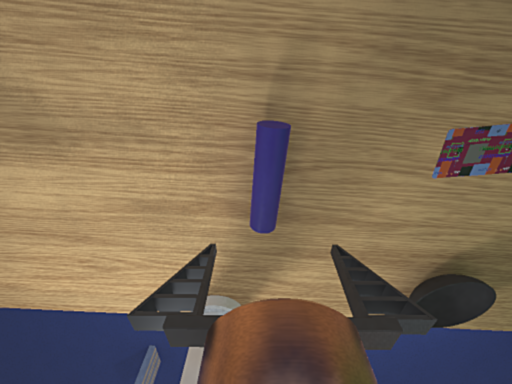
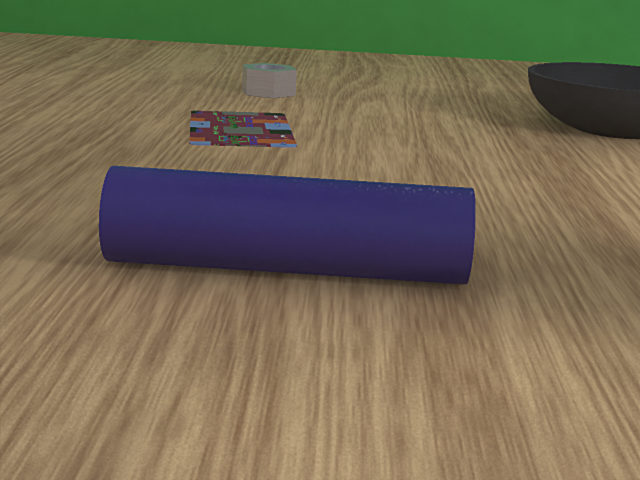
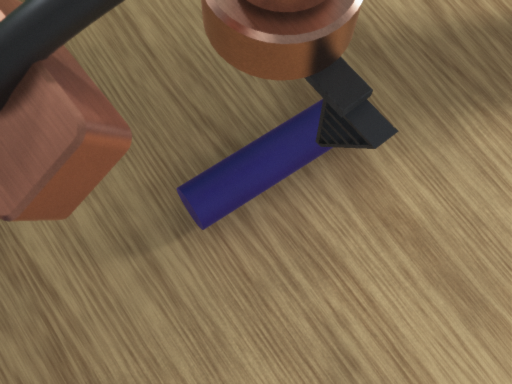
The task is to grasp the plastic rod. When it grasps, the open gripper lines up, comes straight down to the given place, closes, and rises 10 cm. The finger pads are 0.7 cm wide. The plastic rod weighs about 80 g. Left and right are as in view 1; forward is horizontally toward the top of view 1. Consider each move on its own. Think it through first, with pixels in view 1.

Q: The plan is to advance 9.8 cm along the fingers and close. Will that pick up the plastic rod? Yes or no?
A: Open fingertips: (232, 179) and (303, 180)
Their height above the table: 1.4 cm
Way in: clear.
The fingers overlap it by 1.8 cm from their tips.
Width at the pads: 3.1 cm
Once gripped, the pads press on it head-on.
Weight: about 80 g
Center of mass: (267, 181), 0.0 cm horizontally from the middle of where it's gripped
The pads can hold that.
Answer: Yes

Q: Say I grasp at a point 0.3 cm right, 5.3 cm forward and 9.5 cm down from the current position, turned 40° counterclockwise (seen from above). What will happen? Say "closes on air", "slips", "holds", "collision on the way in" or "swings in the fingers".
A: Open fingertips: (242, 155) and (307, 102)
Their height above the table: 1.7 cm
Way in: clear.
The fingers overlap it by 1.4 cm from their tips.
They meet a corner or a slope.
That's too steep for friction to hold.
Answer: slips

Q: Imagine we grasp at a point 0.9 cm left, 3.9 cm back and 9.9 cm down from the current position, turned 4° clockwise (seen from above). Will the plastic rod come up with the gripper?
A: Open fingertips: (226, 207) and (291, 211)
Their height above the table: 1.2 cm
Way in: clear.
The fingers overlap it by 1.9 cm from their tips.
Width at the pads: 3.1 cm
Once gripped, the pads press on it head-on.
Weight: about 80 g
Center of mass: (267, 181), 3.9 cm horizontally from the middle of where it's gripped
The pads can hold that.
Answer: Yes.

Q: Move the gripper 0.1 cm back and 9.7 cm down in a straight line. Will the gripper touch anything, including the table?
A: Path of the gripper's tip: (273, 248) to (268, 181)
Height above the table: 11.2 cm to 1.5 cm
Nothing is in the way.
Answer: No

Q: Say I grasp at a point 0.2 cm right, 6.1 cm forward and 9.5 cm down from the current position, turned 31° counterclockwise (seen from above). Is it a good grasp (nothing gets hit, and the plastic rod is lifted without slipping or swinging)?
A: Open fingertips: (237, 142) and (310, 97)
Their height above the table: 1.7 cm
Way in: clear.
The fingers overlap it by 1.4 cm from their tips.
They only catch its edge, so the first finger pushes it aside.
Answer: No.
